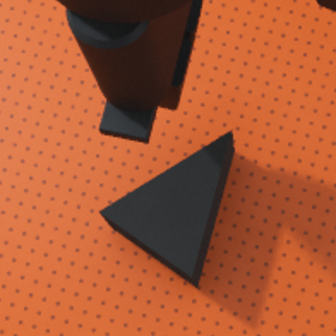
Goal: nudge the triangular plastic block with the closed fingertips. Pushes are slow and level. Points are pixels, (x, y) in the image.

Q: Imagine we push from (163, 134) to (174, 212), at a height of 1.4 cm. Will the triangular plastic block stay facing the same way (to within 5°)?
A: Yes
